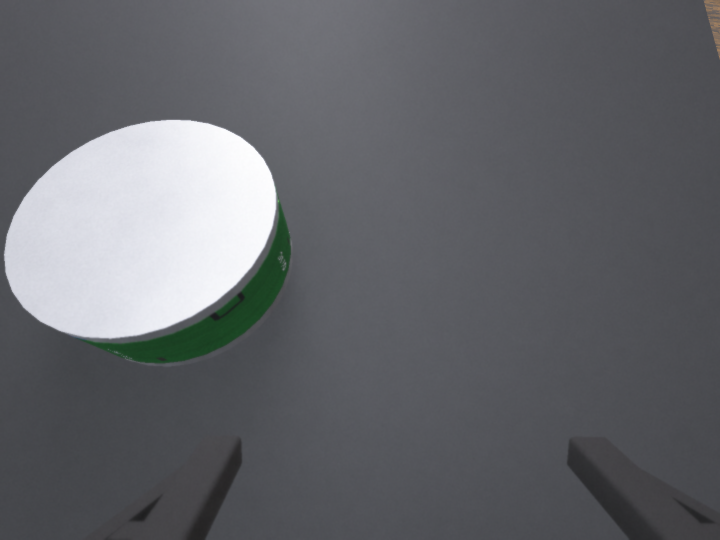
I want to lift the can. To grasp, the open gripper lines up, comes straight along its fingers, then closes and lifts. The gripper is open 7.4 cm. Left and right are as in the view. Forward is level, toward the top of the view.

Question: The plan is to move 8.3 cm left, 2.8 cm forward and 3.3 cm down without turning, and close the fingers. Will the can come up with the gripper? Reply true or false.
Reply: false

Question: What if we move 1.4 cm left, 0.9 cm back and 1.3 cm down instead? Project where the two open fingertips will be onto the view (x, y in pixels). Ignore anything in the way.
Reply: [193, 493] and [492, 494]

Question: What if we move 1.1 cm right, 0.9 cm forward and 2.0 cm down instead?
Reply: [306, 416] and [563, 417]

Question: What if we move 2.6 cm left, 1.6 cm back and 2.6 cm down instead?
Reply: [164, 517] and [437, 518]
